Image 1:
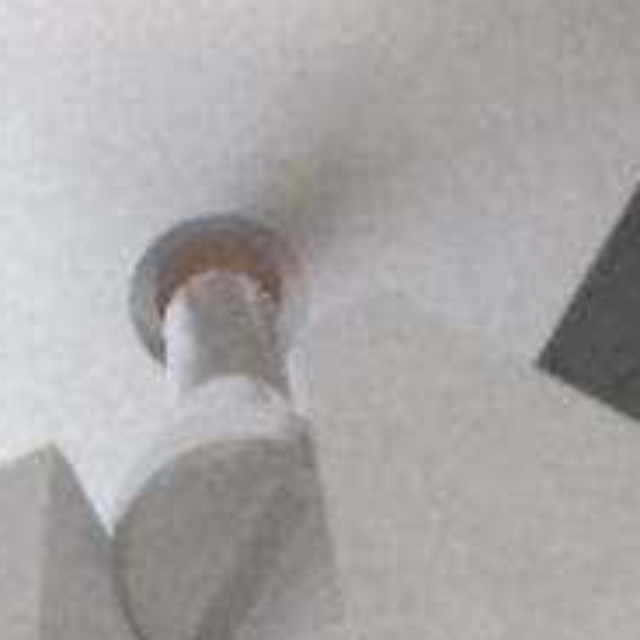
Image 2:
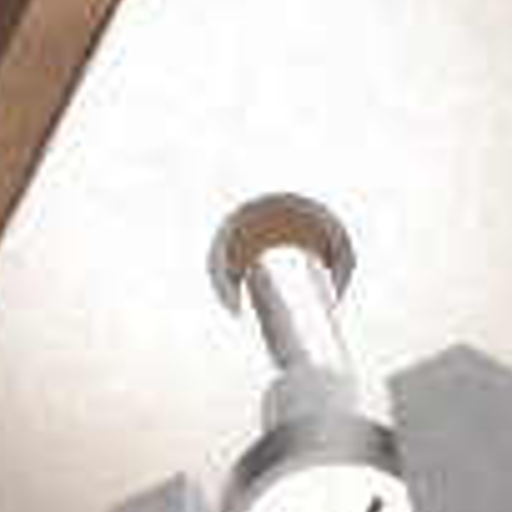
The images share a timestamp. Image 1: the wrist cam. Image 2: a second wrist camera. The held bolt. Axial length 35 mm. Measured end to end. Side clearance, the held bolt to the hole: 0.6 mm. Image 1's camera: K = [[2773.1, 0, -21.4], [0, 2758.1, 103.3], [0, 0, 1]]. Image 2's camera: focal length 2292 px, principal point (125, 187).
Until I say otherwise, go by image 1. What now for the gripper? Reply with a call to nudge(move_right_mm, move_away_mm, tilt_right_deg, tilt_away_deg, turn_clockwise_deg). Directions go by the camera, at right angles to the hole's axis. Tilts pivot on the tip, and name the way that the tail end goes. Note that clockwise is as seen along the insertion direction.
nudge(0.0, 0.1, 0, 0, 0)

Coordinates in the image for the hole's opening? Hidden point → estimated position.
(219, 300)

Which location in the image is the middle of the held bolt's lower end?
(221, 321)

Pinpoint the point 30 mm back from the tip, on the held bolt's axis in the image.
(244, 526)

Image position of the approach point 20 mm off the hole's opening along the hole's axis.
(232, 420)

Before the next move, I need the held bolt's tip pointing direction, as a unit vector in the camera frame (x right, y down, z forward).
[0.05, -0.22, 0.97]

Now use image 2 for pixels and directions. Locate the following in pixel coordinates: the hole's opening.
(280, 262)

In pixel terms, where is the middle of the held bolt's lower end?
(285, 288)

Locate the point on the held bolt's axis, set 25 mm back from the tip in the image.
(319, 465)

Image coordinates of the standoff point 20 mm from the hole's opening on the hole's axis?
(305, 390)

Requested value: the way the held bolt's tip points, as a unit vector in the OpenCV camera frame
[-0.01, -0.34, 0.94]

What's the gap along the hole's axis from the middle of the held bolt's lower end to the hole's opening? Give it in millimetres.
4.2 mm

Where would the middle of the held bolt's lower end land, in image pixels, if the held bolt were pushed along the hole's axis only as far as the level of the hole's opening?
(281, 264)

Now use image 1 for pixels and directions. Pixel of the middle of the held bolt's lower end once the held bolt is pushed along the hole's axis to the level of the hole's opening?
(218, 298)

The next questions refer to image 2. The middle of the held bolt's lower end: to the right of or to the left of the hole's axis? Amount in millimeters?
0.0 mm
